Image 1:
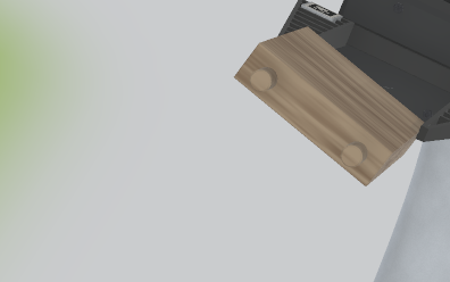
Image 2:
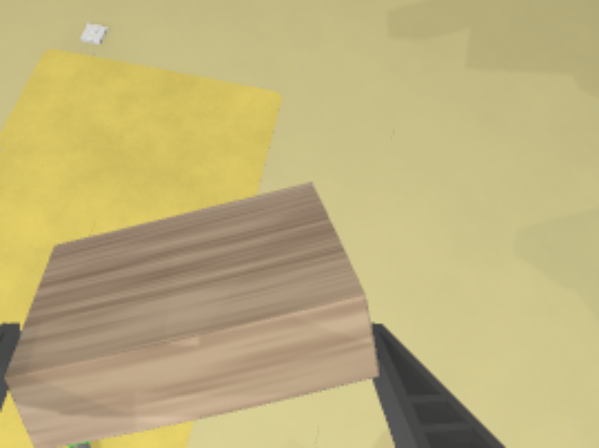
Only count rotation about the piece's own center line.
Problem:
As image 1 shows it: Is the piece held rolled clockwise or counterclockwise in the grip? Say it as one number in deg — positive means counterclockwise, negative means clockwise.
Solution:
-15
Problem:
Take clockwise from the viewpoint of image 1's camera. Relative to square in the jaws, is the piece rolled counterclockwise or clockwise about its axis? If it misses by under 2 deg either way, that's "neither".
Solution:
clockwise
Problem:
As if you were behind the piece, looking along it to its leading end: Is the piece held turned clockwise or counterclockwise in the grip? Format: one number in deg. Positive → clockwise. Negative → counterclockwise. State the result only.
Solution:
-15
